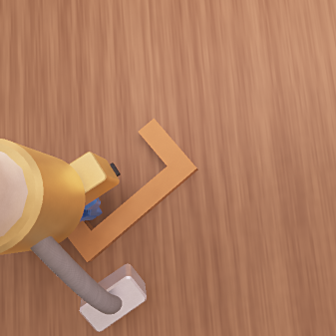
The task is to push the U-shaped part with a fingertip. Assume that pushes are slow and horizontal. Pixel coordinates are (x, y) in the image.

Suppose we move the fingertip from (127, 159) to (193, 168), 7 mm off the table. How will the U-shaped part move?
It slides, and turns clockwise by about 20° (seen from above).
